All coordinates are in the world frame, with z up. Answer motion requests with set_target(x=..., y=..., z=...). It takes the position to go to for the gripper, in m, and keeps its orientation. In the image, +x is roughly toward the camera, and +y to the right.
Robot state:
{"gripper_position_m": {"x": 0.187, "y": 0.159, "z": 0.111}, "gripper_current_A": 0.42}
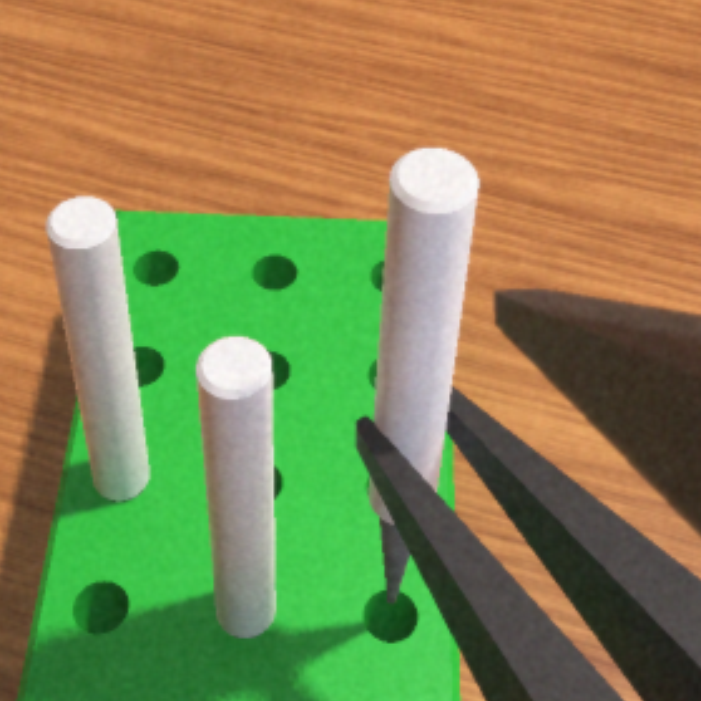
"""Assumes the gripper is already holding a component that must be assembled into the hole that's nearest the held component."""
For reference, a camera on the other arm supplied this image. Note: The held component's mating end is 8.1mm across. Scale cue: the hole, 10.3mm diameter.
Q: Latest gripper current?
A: 0.42 A
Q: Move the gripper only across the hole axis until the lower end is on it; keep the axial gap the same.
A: set_target(x=0.186, y=0.159, z=0.111)
